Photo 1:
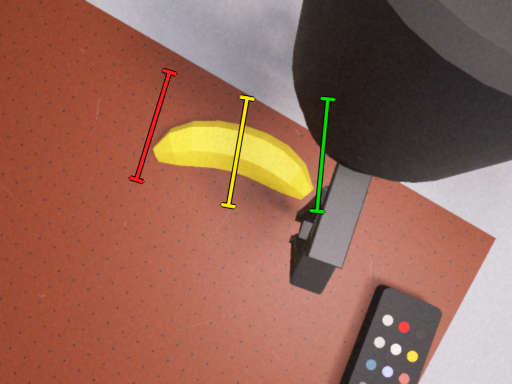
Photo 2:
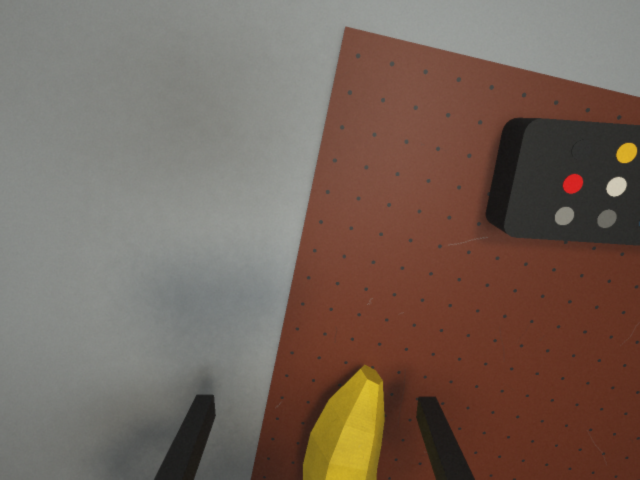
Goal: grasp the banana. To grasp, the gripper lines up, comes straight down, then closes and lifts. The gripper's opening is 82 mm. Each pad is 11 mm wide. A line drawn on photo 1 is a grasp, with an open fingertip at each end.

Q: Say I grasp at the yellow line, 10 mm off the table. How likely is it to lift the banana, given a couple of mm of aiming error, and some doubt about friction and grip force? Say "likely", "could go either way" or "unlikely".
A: likely
